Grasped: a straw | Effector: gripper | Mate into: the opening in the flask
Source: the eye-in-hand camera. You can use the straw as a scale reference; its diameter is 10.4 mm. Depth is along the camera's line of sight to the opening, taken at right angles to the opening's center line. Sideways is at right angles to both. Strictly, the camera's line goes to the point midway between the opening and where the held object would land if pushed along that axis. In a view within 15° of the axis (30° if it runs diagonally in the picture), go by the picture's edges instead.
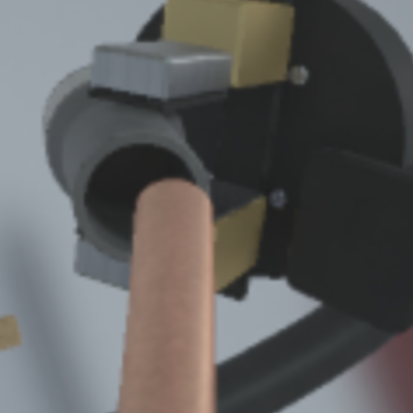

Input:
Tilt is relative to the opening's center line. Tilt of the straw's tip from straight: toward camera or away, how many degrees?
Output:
Toward, 12°
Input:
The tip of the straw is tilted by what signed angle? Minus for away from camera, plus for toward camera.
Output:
+12°
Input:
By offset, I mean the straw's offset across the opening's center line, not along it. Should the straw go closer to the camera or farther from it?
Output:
Farther
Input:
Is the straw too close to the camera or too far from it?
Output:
Too close
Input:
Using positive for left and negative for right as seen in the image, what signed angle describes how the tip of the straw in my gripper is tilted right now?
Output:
-17°
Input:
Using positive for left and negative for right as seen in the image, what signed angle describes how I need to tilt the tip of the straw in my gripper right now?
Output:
17°
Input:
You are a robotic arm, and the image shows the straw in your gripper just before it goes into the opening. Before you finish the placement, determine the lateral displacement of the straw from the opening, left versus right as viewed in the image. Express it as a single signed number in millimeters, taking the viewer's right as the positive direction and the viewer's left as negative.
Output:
+3.5 mm
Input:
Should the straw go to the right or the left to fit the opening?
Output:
It should go to the left.
